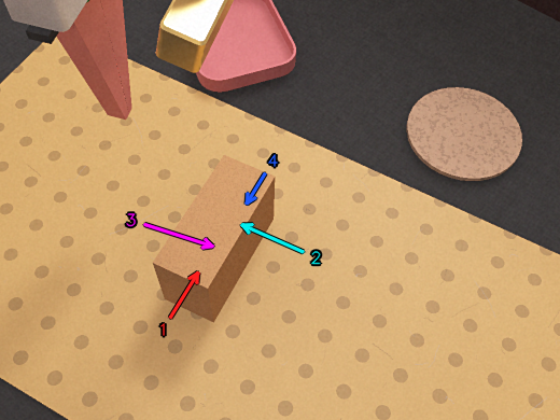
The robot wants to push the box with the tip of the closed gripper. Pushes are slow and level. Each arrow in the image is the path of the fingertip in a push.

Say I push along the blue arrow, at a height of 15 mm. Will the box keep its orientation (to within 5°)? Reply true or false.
true
